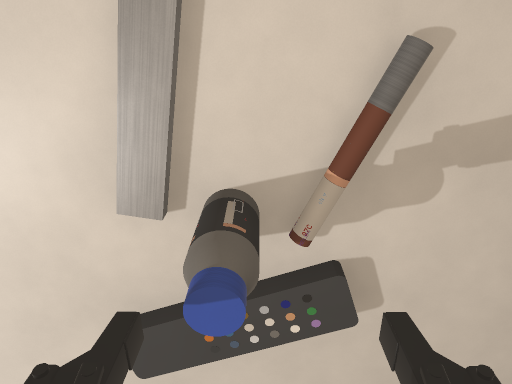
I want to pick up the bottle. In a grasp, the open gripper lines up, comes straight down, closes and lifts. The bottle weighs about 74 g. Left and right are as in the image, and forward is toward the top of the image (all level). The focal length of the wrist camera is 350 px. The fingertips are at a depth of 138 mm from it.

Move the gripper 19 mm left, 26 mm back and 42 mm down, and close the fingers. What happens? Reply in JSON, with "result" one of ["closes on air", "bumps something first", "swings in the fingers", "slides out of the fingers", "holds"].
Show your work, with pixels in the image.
Open fingertips: [137, 305] and [313, 305]
Their height above the table: 71 mm
Way in: clear.
The fingers overlap it by 26 mm from their tips.
They meet a corner or a slope.
That's too steep for friction to hold.
Answer: {"result": "slides out of the fingers"}

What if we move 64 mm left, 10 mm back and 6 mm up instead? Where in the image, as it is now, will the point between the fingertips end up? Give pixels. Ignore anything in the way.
[97, 354]
